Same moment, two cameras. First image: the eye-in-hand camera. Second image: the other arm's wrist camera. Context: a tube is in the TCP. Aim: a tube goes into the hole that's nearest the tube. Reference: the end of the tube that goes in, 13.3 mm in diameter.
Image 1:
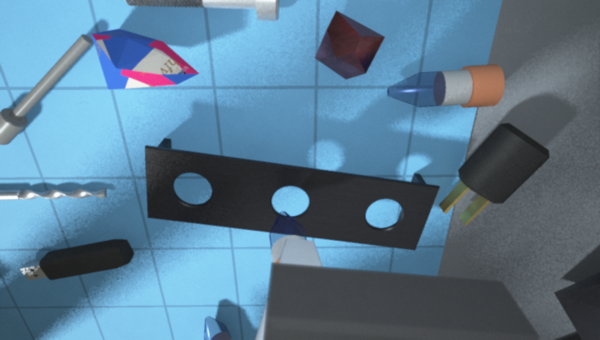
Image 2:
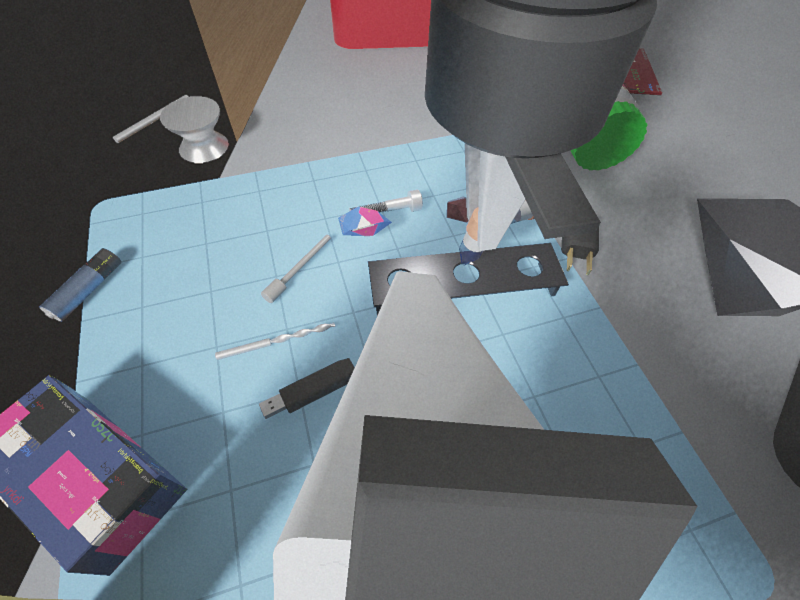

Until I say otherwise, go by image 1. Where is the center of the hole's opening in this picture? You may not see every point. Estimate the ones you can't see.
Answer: [290, 203]
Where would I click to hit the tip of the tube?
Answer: [282, 214]
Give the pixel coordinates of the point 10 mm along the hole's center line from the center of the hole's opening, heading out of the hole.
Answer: [290, 216]
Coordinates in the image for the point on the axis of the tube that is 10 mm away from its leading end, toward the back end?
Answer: [286, 231]
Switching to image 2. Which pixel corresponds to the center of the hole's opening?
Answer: [466, 272]
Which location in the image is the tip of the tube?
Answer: [463, 263]
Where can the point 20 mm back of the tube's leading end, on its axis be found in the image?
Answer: [474, 242]
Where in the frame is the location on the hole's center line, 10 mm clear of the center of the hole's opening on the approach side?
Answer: [468, 262]
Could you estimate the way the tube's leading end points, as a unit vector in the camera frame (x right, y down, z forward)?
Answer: [-0.19, 0.53, 0.83]
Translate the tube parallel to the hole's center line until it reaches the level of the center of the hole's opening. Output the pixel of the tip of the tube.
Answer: [461, 272]
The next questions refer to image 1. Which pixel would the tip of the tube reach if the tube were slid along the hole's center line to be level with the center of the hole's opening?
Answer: [283, 201]
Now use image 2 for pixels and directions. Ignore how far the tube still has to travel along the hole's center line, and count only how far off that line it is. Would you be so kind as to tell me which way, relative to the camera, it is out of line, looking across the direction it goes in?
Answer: Toward the camera
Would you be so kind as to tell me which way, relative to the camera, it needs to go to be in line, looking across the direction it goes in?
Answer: Away from the camera
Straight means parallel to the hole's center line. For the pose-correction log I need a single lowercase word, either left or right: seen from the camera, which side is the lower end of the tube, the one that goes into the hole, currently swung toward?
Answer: left
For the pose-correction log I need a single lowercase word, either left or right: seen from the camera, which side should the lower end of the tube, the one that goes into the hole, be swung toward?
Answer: right
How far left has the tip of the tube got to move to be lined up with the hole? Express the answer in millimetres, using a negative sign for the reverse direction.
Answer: -2.8
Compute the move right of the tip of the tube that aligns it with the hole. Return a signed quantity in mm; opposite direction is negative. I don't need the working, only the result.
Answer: 2.8
